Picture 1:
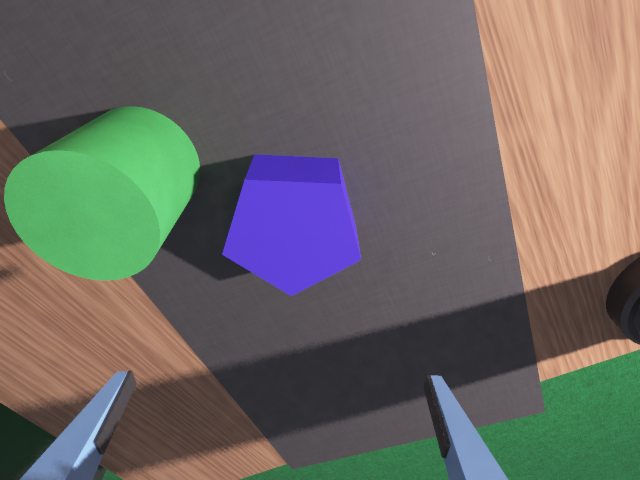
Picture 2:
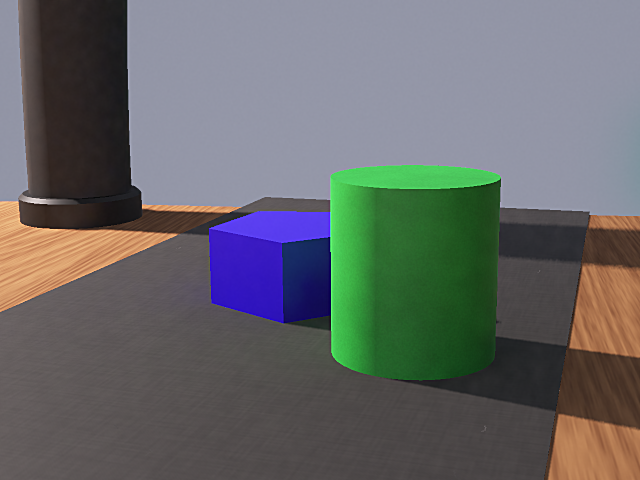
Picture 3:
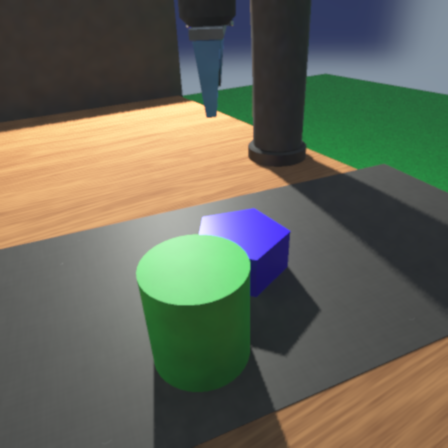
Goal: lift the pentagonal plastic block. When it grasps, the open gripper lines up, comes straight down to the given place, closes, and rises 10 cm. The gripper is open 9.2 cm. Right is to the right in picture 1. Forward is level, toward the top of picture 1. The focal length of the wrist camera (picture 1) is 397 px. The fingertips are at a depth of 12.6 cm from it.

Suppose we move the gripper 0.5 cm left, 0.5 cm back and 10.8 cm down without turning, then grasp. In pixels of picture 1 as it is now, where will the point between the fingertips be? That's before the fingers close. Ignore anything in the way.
(287, 224)

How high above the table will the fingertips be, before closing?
4.1 cm

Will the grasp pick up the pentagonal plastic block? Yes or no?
No

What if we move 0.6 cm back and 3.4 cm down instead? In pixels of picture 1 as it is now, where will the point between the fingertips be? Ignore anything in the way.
(288, 317)

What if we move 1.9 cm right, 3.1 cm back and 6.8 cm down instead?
(332, 307)

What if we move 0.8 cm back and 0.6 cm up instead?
(280, 410)

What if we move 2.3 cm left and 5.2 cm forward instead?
(177, 241)
